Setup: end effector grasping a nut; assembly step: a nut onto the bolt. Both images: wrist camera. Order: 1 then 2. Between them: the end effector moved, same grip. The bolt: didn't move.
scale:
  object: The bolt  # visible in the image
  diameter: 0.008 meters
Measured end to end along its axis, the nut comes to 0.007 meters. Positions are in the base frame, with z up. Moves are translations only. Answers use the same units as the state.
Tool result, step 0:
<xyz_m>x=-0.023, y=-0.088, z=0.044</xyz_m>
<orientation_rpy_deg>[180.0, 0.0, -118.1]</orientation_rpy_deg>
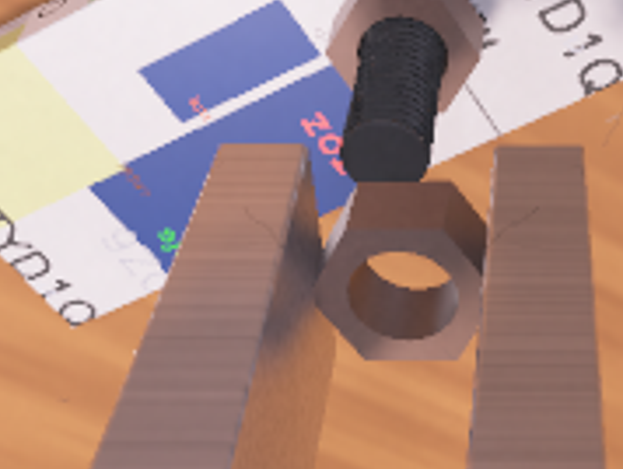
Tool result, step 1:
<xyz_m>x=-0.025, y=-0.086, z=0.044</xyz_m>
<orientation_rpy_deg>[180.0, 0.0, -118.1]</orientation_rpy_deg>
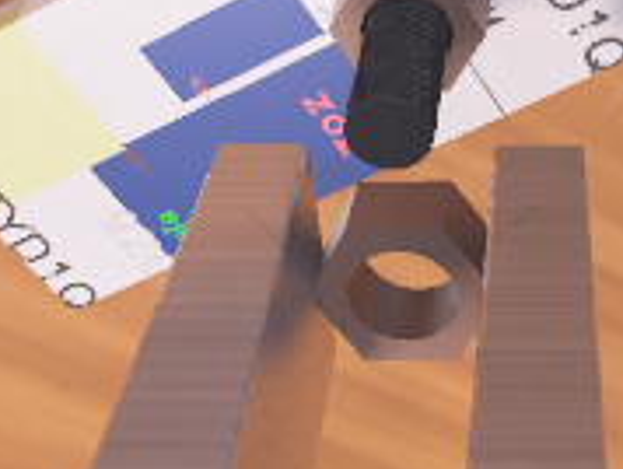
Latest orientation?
[180.0, 0.0, -118.1]
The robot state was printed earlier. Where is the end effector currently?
x=-0.025, y=-0.086, z=0.044
